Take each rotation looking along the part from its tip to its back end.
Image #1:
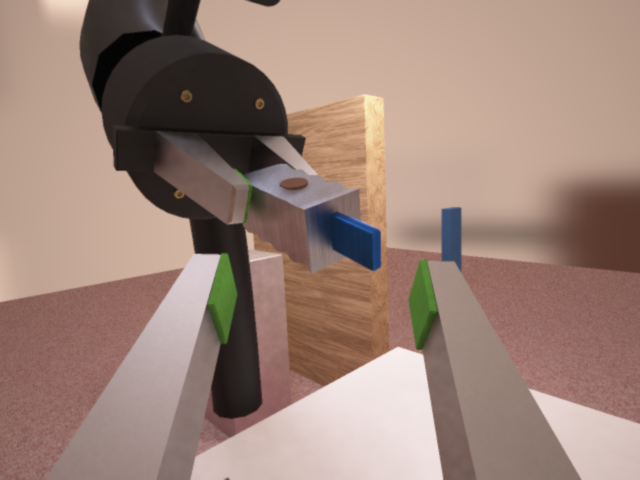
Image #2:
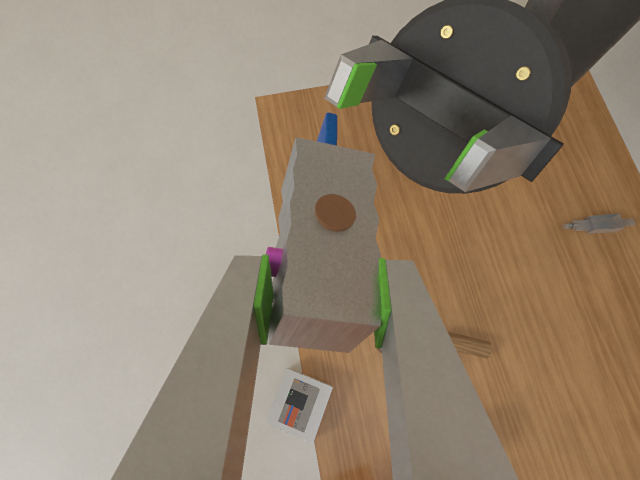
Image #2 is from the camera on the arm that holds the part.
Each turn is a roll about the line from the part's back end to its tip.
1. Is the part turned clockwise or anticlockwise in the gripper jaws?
anticlockwise
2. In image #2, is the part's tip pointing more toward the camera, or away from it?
away
